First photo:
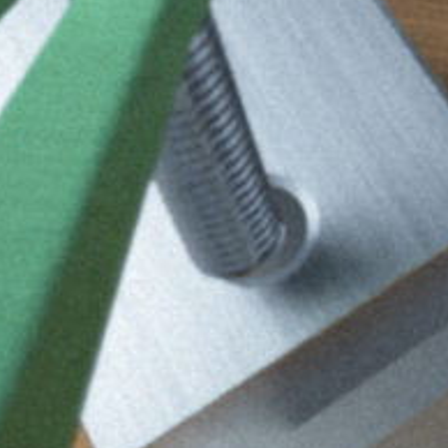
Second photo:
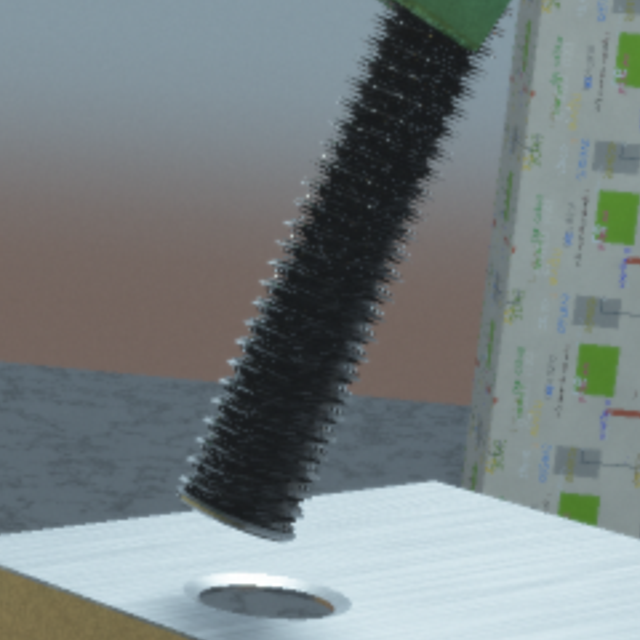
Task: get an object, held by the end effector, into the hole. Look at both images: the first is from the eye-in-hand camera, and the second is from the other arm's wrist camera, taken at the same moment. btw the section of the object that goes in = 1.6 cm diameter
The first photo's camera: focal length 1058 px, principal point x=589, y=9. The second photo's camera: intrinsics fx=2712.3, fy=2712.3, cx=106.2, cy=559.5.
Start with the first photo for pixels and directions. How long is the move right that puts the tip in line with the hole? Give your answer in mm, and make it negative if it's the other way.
0.3

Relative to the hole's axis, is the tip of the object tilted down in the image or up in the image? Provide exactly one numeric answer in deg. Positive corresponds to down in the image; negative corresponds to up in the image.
17

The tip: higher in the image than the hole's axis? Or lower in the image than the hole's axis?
lower
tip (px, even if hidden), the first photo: x=237, y=241
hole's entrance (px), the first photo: x=259, y=228
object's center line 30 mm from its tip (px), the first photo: x=190, y=123
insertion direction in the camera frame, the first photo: [-0.01, 0.49, 0.87]
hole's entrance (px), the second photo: x=267, y=595
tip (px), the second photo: x=233, y=518
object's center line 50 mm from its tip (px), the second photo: x=393, y=131
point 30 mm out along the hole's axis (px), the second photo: x=292, y=354
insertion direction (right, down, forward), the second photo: [-0.08, 0.97, 0.24]
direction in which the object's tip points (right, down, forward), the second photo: [-0.37, 0.91, 0.19]
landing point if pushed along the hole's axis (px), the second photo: x=225, y=593
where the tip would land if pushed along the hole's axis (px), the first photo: x=252, y=257
